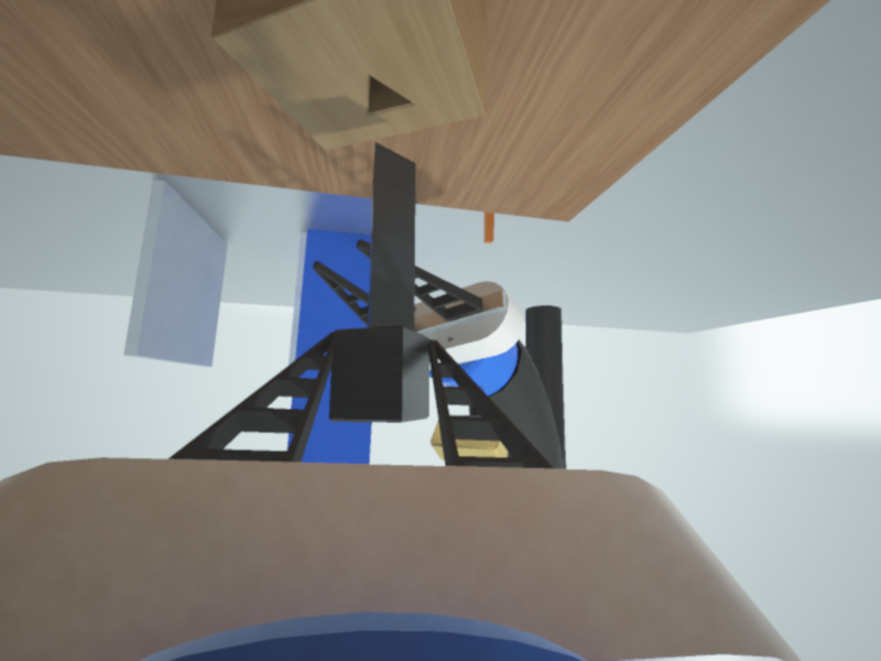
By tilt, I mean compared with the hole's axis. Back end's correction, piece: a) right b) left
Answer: b

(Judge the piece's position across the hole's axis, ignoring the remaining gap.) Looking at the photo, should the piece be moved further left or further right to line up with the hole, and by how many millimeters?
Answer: Further left, 3.7 mm

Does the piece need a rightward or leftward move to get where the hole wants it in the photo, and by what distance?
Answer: Leftward, 3.7 mm

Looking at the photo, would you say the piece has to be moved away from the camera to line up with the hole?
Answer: No

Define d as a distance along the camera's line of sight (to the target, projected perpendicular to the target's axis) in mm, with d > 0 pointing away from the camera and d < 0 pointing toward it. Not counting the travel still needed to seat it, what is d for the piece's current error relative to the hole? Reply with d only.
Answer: 6.6

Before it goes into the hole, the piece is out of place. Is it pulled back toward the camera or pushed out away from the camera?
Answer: Pushed out
